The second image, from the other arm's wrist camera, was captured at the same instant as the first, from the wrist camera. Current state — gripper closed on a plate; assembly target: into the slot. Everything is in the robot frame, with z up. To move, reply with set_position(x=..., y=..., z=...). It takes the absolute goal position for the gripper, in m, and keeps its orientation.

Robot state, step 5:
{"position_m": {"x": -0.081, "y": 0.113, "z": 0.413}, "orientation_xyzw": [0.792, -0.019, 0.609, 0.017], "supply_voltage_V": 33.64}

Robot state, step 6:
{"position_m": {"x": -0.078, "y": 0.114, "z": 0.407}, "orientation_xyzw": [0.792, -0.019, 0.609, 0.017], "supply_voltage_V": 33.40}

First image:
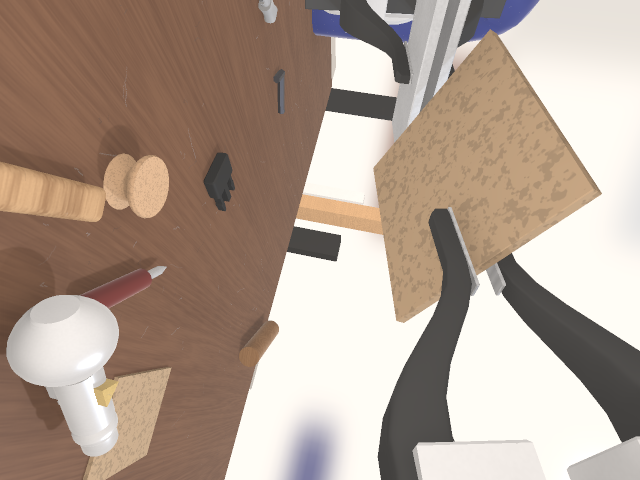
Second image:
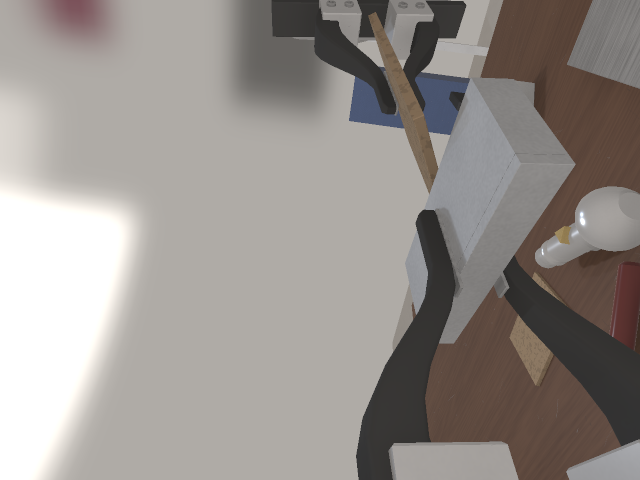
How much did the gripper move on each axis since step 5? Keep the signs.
{"x": 0.003, "y": 0.001, "z": -0.006}
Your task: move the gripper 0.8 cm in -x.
set_position(x=-0.086, y=0.114, z=0.407)
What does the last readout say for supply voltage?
33.40 V
